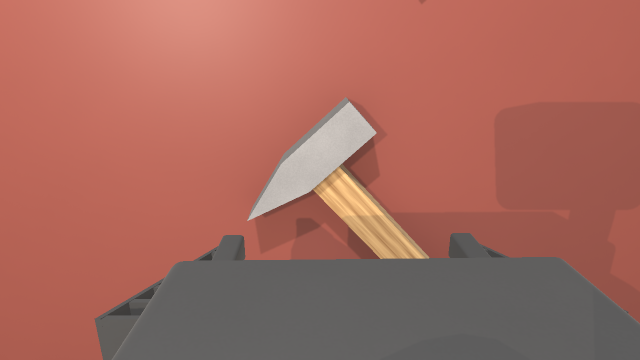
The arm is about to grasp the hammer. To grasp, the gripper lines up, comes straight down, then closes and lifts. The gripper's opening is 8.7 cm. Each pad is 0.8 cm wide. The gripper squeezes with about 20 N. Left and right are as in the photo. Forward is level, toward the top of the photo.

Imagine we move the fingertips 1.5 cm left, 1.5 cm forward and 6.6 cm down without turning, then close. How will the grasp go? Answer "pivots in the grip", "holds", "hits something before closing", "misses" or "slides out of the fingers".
holds

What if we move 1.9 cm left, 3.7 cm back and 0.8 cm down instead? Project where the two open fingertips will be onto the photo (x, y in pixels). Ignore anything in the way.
(211, 309) and (395, 307)

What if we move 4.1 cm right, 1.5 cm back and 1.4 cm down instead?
(338, 261) and (521, 259)

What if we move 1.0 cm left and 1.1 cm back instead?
(223, 269) and (423, 267)

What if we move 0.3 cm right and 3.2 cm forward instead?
(248, 173) and (465, 172)

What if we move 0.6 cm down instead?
(247, 240) and (444, 238)

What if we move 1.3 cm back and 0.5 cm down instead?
(248, 268) and (442, 265)

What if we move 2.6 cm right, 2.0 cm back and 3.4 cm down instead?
(307, 251) and (473, 249)
